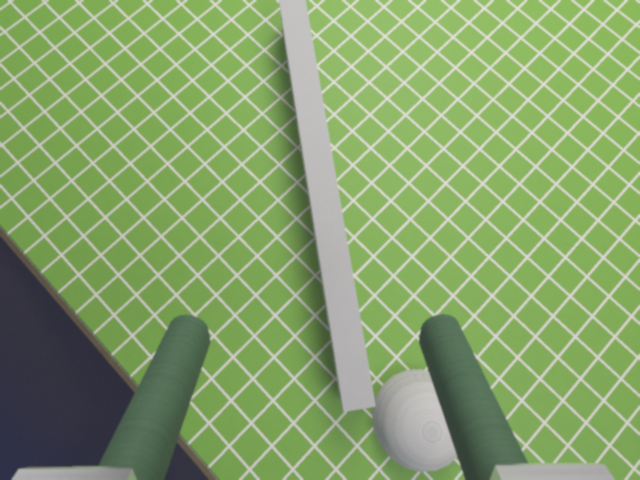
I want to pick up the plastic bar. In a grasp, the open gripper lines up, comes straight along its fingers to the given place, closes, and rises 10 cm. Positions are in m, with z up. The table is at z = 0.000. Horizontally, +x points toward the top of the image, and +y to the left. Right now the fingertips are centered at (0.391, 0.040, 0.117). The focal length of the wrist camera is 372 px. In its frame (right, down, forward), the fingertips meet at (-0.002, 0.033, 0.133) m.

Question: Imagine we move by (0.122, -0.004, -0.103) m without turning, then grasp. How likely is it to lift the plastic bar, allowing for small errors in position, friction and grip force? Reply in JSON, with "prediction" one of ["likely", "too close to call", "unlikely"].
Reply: {"prediction": "likely"}

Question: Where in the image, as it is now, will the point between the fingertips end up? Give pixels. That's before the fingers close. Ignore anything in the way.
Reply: (321, 143)

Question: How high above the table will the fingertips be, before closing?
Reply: 0.014 m

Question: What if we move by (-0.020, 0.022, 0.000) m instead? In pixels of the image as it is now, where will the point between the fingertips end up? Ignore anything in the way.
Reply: (252, 391)

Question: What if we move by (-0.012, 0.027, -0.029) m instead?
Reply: (251, 359)
